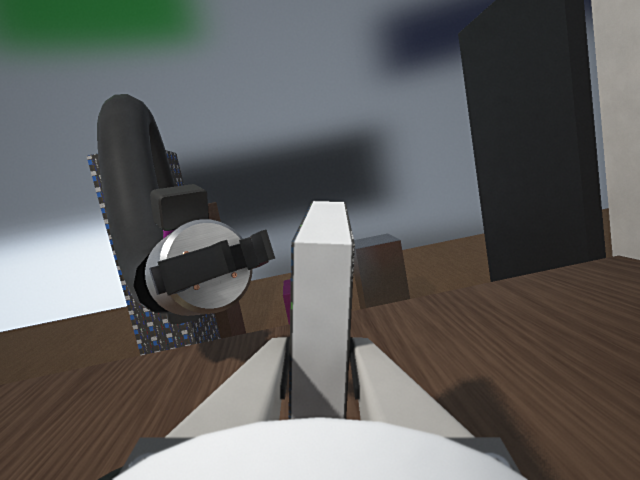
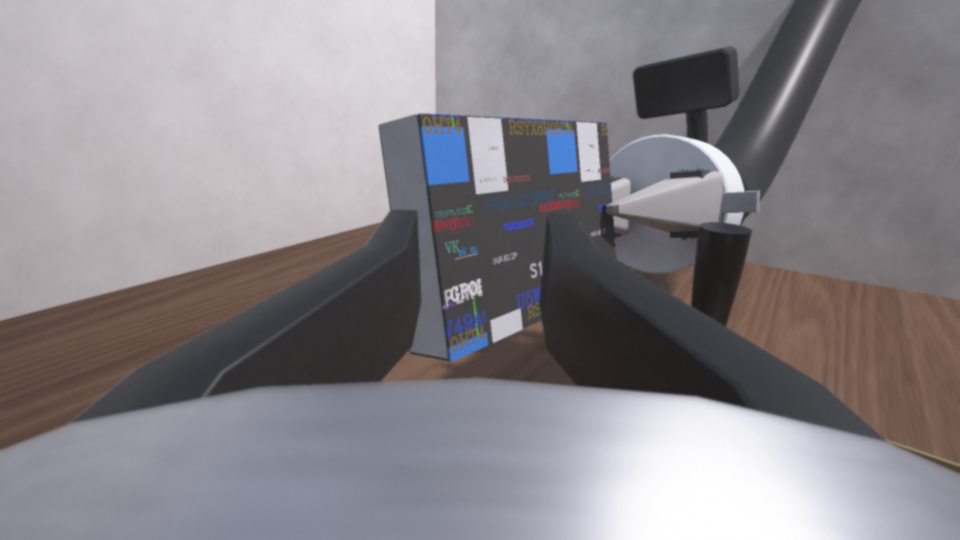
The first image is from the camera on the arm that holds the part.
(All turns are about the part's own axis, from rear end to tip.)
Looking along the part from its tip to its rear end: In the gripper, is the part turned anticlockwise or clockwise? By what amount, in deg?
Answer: Anticlockwise, 2°
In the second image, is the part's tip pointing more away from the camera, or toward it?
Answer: Toward
